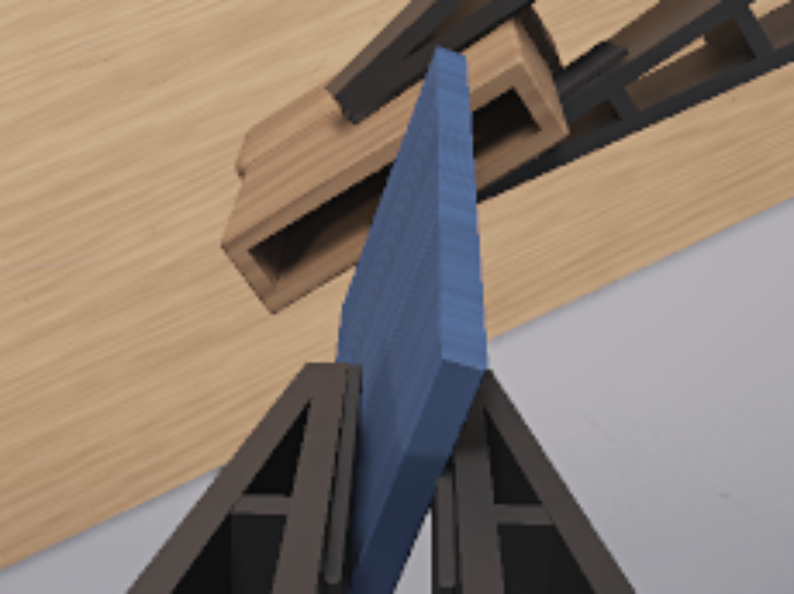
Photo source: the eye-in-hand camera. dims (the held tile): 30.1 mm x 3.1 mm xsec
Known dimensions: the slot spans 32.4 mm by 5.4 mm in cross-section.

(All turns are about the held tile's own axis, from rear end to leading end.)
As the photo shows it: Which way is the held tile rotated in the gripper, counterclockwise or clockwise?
clockwise
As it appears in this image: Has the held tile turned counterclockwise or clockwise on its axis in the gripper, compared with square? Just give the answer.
clockwise
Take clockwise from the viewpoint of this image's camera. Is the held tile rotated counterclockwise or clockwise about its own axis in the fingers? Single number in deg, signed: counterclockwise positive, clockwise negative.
-17
